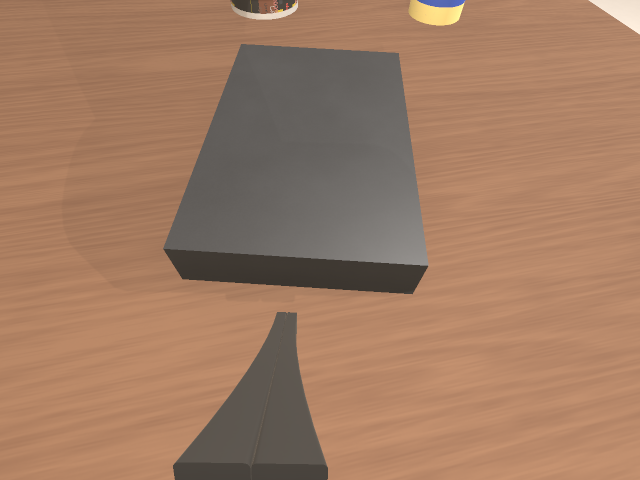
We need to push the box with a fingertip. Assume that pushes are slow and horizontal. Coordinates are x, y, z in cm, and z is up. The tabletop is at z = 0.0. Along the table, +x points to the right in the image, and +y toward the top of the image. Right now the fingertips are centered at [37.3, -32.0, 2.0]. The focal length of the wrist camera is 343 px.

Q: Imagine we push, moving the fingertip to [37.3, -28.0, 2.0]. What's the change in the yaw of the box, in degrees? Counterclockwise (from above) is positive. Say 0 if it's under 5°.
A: 0
